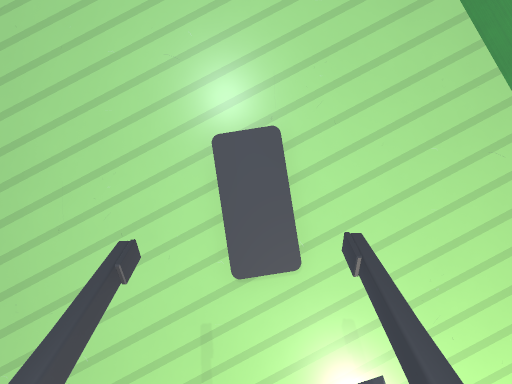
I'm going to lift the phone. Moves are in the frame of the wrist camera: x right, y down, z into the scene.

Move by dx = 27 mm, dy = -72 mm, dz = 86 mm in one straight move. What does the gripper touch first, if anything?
Nothing
